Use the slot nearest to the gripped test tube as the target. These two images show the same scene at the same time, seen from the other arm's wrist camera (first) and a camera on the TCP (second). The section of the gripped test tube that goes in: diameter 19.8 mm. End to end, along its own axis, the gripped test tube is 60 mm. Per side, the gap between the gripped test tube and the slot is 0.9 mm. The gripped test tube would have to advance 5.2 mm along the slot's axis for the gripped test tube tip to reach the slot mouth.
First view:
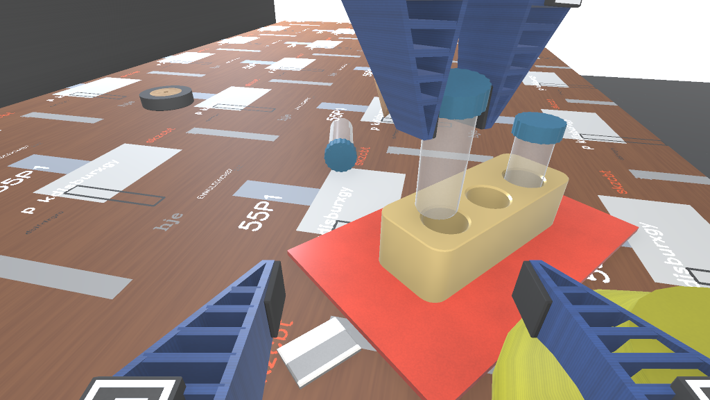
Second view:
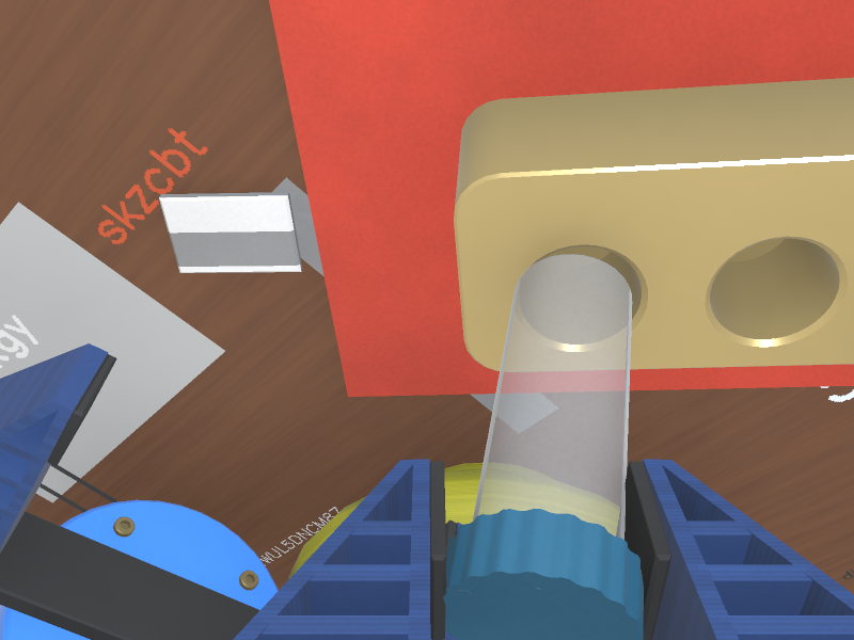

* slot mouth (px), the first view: (445, 218)
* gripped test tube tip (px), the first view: (436, 206)
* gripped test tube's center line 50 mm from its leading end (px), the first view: (451, 108)
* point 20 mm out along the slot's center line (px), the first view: (451, 181)
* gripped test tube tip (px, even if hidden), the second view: (572, 295)
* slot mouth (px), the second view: (580, 300)
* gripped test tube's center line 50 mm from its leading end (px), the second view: (545, 551)
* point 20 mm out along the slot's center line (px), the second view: (589, 374)
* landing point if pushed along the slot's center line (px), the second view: (570, 278)
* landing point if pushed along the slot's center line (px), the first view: (434, 215)
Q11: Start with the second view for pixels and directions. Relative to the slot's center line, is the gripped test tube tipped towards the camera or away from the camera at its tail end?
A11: away
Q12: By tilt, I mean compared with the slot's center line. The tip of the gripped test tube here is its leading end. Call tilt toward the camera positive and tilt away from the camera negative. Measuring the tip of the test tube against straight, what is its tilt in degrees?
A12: +5°
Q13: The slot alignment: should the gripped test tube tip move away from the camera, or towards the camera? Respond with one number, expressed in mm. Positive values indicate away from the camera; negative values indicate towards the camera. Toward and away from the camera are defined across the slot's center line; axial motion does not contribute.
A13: 5.0
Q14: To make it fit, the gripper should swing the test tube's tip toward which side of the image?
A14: Left
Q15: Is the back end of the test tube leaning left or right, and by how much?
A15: Left, 8°
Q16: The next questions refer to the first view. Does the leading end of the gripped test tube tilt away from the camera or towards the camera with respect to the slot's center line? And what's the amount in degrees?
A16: away, 10 degrees
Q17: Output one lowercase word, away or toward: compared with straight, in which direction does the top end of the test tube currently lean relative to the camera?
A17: toward
